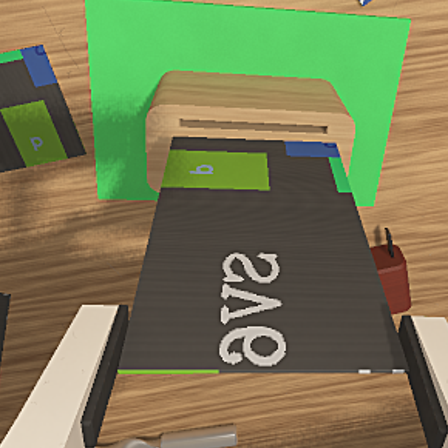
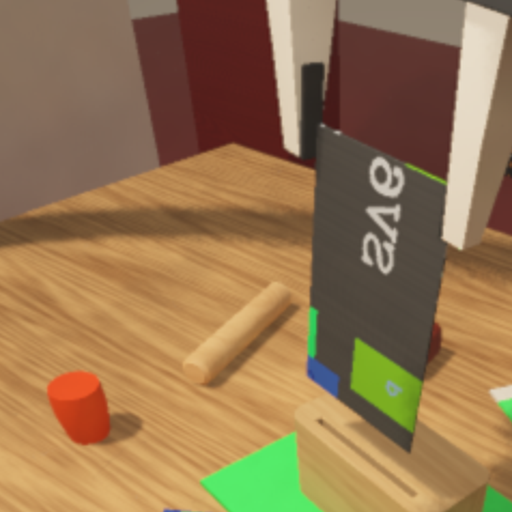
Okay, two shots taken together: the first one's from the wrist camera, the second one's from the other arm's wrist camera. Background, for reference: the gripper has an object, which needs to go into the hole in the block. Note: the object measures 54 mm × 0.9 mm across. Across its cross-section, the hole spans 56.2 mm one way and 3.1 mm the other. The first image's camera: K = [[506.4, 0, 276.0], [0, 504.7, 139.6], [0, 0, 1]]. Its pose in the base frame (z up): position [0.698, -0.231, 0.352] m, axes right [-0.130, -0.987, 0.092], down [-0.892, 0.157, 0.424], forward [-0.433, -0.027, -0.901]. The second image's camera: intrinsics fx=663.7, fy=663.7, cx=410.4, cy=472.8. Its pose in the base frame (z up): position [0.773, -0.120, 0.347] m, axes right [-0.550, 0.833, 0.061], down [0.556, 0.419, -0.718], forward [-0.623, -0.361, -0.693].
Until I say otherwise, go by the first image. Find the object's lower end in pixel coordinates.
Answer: [255, 140]

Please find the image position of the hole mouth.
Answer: [254, 127]

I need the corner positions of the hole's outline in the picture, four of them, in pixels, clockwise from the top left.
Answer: [179, 120], [327, 127], [326, 134], [179, 127]

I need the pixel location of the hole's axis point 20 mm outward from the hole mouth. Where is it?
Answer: [257, 150]

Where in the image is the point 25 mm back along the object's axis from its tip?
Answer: [257, 183]

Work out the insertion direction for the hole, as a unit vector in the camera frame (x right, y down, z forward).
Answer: [-0.09, -0.42, 0.90]

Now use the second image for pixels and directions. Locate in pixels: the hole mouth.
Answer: [364, 454]

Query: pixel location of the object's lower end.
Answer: [355, 412]

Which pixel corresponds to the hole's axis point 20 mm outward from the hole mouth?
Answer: [365, 413]

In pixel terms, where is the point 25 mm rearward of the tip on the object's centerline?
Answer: [362, 351]

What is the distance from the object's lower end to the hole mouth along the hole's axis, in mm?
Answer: 24

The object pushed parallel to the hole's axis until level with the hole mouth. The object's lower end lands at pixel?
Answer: [355, 463]

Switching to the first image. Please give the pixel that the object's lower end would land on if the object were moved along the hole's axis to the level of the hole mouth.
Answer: [251, 112]

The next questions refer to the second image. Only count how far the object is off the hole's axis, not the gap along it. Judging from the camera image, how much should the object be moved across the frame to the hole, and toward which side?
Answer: 4 mm toward the right

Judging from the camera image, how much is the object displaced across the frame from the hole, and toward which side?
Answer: 4 mm toward the left

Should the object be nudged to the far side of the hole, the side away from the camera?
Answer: Yes

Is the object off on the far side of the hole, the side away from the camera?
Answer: No

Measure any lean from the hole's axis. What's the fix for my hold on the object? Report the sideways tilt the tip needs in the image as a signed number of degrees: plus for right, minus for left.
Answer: 5°

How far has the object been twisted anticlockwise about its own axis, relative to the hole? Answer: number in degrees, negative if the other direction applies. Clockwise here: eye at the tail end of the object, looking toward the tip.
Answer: 1

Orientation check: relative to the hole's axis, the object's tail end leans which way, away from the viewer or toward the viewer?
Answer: away

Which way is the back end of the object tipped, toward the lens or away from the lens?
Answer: Away from the lens

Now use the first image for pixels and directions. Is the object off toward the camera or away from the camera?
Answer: toward the camera

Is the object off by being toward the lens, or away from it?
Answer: Toward the lens, 6 mm.

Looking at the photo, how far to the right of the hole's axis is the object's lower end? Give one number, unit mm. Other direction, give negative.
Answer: 0
